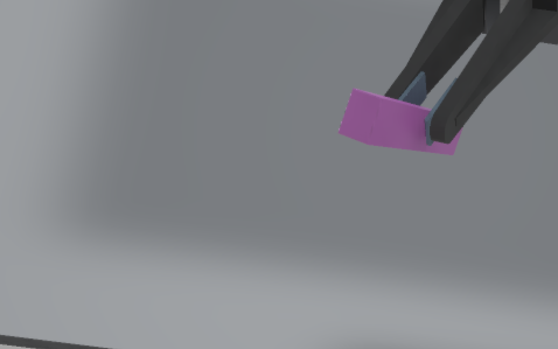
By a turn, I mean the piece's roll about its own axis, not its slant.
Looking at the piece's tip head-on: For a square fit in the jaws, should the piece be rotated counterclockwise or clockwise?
counterclockwise
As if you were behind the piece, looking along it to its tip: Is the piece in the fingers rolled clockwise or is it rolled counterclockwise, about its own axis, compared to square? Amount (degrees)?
8 degrees counterclockwise
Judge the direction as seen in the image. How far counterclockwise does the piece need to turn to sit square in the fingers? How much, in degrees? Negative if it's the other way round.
+8
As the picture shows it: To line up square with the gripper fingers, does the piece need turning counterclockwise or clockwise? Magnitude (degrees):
8 degrees counterclockwise
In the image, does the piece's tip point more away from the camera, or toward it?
toward
